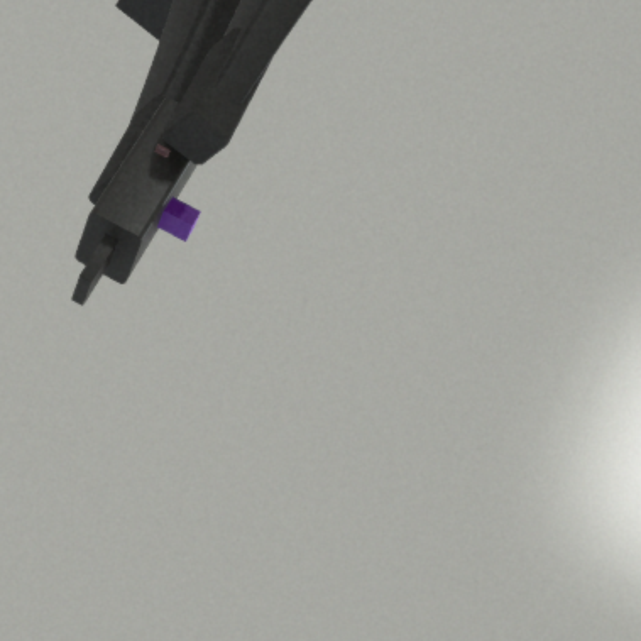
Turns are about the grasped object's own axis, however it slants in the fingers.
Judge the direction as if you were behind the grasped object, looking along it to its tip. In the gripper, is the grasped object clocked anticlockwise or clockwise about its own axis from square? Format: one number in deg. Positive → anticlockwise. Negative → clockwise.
-20
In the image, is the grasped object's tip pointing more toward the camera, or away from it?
Toward
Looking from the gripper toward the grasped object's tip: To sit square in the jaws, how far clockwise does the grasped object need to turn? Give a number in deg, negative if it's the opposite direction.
-20
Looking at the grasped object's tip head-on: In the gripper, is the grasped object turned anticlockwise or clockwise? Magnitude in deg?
Anticlockwise, 20°
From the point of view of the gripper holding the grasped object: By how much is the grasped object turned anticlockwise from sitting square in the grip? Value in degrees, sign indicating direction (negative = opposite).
-20
